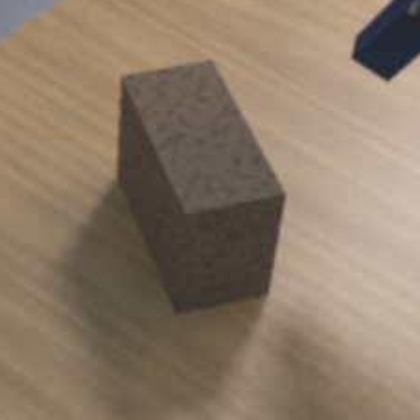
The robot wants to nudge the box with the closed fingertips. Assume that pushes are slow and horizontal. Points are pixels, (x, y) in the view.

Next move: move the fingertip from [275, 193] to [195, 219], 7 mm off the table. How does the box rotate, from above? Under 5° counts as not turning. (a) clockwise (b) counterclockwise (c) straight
c
